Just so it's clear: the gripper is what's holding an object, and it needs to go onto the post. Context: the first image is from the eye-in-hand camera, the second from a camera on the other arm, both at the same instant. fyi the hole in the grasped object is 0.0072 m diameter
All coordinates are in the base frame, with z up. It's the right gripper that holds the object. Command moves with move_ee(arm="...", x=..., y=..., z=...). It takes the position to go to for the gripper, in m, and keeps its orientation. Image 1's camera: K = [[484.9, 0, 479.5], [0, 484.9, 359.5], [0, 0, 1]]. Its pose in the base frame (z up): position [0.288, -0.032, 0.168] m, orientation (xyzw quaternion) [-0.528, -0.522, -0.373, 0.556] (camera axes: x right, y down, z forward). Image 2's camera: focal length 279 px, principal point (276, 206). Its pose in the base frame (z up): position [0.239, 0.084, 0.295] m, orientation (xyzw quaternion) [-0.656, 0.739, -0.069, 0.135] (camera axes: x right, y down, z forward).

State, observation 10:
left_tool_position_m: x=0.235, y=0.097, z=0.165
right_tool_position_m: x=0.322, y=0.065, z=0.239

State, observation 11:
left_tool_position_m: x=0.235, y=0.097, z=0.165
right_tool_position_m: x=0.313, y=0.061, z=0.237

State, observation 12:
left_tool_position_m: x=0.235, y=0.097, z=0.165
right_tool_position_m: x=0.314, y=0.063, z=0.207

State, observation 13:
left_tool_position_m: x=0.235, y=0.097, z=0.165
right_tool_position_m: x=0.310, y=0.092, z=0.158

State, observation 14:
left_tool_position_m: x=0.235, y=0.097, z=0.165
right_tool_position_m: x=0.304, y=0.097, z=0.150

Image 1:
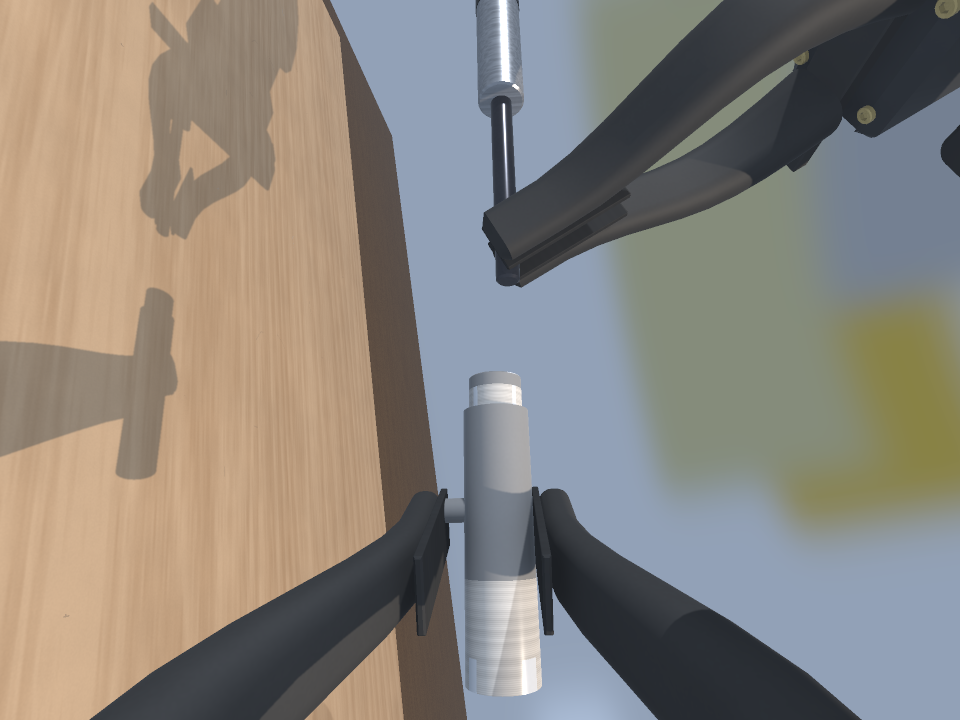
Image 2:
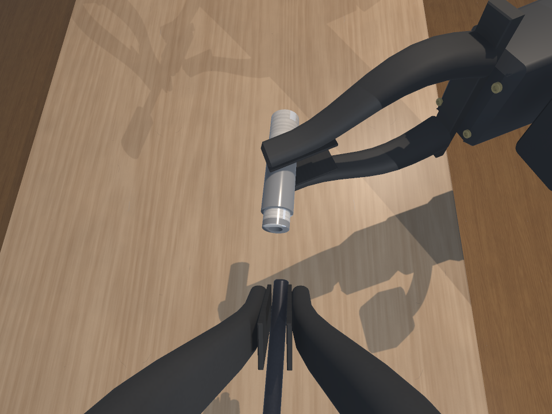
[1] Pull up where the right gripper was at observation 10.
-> x=0.322, y=0.065, z=0.239
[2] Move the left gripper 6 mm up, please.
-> move_ee(arm="left", x=0.235, y=0.097, z=0.171)
